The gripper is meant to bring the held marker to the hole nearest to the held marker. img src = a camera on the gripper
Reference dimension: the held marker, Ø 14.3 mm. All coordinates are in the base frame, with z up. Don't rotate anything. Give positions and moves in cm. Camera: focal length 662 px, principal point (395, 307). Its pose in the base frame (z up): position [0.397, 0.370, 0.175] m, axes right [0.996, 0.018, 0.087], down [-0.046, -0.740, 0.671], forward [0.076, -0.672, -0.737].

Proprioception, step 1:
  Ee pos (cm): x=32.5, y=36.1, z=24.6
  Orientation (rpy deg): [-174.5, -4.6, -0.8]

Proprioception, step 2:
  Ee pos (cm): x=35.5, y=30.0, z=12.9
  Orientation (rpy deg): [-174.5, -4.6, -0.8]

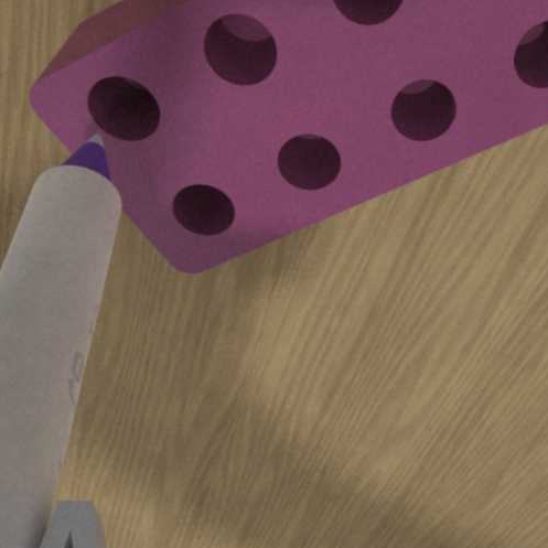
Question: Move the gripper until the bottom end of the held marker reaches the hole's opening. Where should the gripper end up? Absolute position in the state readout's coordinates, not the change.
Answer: x=35.7, y=29.8, z=11.4

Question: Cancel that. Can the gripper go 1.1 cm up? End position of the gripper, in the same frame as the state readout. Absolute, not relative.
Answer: x=35.5, y=30.0, z=14.0

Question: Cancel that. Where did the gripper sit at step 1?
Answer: x=32.5, y=36.1, z=24.6
